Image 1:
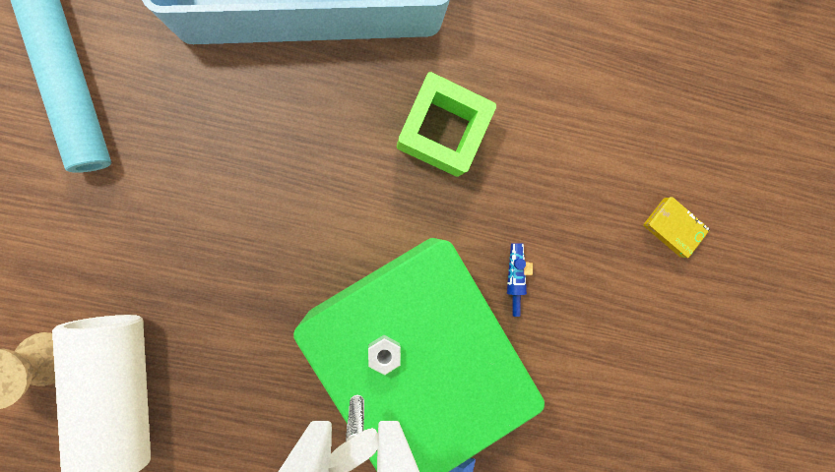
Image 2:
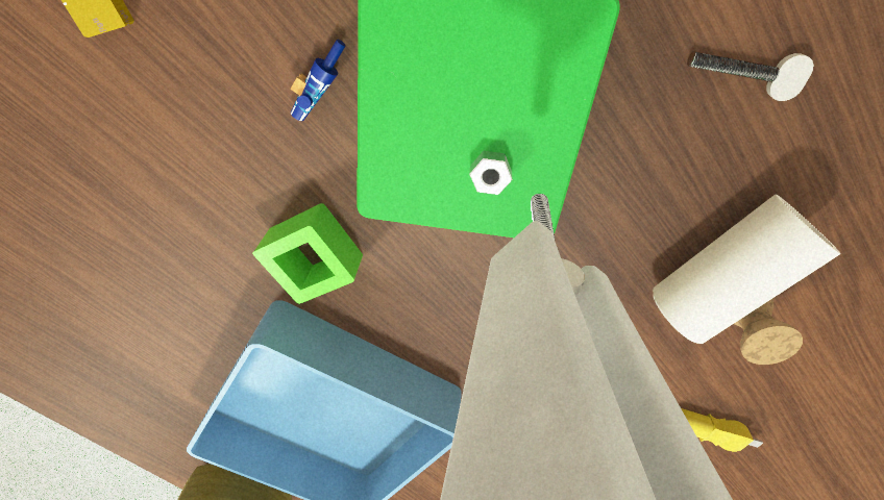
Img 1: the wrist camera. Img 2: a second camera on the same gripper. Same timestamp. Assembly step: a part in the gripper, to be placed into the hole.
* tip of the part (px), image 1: (357, 401)
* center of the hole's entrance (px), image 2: (490, 177)
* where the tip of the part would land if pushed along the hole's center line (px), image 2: (534, 173)
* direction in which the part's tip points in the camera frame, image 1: [-0.11, -0.02, 0.99]
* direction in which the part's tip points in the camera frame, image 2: [0.09, -0.57, 0.82]
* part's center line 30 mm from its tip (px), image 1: (354, 444)
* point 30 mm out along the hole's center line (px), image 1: (386, 384)
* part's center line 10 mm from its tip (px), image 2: (541, 218)
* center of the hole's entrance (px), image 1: (384, 357)
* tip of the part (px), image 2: (539, 200)
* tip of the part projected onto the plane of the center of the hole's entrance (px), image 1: (358, 384)

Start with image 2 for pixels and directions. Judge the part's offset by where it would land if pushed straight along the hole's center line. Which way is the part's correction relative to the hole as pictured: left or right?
Left

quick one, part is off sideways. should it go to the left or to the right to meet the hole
to the left

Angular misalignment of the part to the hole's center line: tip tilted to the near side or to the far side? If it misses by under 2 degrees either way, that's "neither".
neither
